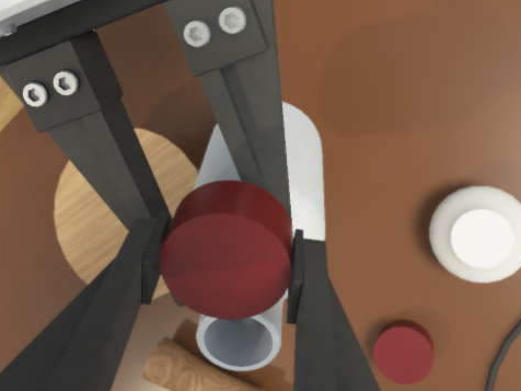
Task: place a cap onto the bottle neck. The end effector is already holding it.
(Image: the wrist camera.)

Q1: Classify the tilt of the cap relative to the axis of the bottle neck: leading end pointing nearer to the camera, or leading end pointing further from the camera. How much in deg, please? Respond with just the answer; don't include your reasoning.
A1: Nearer, 0.2°

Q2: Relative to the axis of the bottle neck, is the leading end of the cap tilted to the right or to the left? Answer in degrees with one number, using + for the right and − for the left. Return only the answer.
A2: -0.2

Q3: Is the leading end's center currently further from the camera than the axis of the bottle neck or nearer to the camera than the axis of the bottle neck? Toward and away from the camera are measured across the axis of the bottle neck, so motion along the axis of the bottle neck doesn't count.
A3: Nearer

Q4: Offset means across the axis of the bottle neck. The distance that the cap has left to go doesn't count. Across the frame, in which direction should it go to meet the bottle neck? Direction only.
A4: right

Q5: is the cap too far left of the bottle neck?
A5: yes

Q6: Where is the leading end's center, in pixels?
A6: [232, 231]

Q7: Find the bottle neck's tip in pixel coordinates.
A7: [238, 341]

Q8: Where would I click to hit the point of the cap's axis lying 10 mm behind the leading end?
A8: [226, 261]

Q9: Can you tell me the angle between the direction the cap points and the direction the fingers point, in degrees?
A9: 0.3°

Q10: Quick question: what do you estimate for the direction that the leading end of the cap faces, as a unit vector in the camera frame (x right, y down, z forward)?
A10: [0.08, -0.48, 0.87]

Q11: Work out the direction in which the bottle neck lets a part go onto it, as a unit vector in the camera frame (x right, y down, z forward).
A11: [0.08, -0.48, 0.87]

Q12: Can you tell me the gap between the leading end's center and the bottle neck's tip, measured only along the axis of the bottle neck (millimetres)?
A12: 1.8 mm

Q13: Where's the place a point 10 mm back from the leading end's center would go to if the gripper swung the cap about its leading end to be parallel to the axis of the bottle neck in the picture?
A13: [226, 261]

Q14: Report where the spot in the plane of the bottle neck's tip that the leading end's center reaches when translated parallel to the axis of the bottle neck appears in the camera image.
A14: [233, 226]
